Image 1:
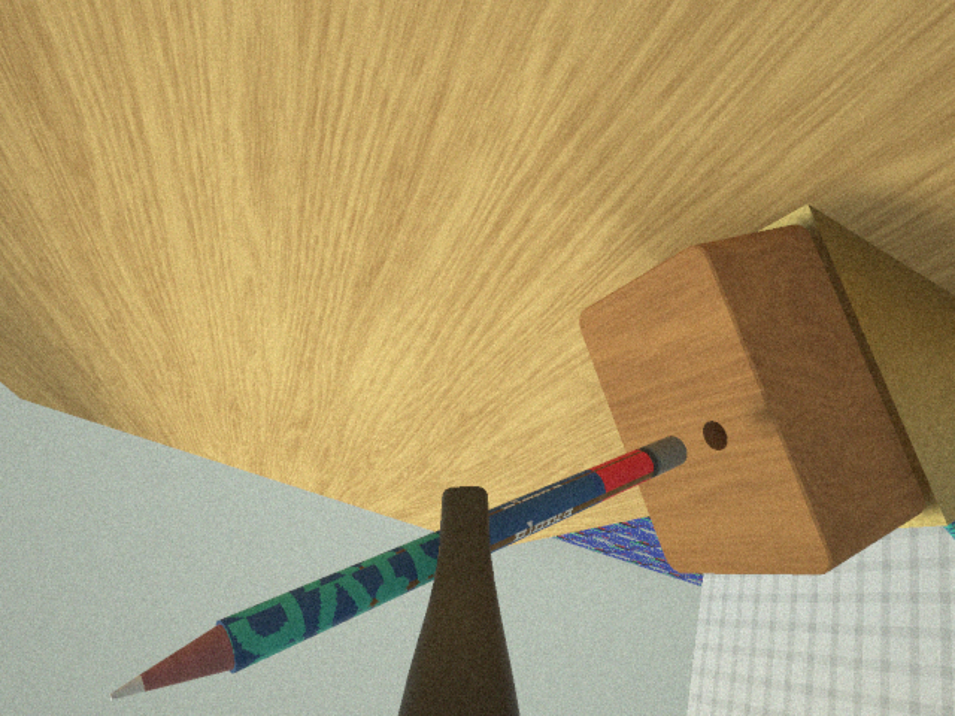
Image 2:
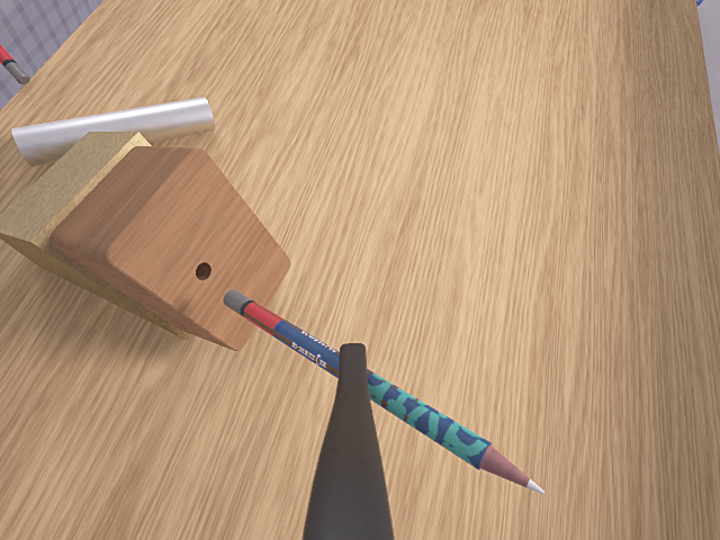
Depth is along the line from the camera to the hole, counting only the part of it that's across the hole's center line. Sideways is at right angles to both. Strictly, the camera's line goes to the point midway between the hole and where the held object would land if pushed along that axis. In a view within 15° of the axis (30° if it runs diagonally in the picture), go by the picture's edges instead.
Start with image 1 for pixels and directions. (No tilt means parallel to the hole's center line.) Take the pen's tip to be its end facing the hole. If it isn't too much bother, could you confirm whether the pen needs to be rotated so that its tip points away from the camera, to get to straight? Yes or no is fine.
No
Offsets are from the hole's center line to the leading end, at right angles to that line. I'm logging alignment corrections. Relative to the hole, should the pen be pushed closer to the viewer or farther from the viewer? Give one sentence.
It should be pushed farther from the viewer.
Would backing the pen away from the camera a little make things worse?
No
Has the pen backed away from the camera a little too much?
No
